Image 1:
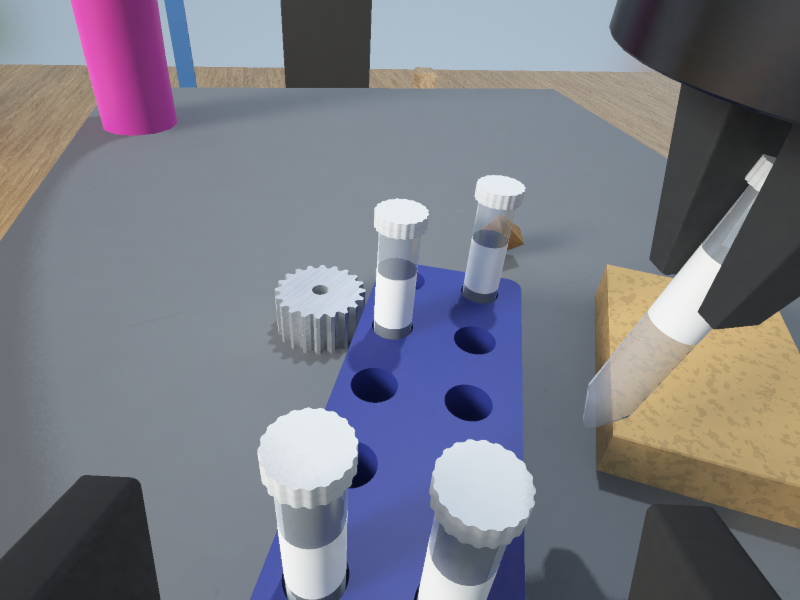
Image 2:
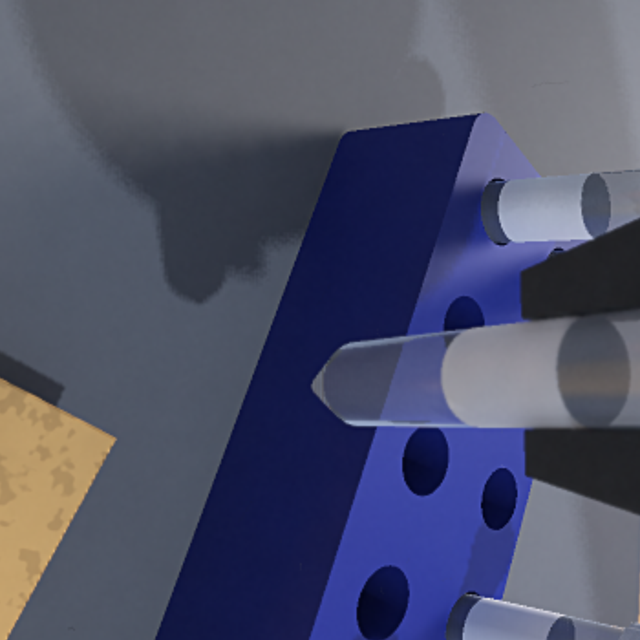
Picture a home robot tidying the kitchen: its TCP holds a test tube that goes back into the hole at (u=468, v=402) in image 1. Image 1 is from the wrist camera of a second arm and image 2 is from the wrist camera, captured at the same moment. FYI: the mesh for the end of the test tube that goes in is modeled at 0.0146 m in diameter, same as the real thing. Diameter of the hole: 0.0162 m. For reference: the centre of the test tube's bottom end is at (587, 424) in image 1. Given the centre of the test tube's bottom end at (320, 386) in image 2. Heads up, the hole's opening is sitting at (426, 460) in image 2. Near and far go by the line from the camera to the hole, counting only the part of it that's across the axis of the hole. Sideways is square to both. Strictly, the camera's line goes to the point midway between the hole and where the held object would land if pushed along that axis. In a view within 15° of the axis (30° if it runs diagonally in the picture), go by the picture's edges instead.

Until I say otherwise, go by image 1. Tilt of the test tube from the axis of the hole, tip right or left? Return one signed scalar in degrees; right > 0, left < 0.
-13
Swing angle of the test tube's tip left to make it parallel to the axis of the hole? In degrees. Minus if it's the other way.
-13
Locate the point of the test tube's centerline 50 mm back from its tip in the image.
(687, 310)
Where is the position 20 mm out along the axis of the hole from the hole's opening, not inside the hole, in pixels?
(478, 358)
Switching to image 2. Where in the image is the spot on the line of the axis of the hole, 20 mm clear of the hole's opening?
(500, 469)
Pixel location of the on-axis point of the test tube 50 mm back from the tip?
(506, 376)
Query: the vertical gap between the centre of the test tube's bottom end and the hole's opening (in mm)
3 mm
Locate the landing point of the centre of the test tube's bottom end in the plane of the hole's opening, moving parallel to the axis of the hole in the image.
(310, 385)
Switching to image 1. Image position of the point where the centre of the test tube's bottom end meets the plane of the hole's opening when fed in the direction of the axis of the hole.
(585, 429)
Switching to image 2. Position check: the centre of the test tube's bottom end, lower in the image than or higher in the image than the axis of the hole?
higher
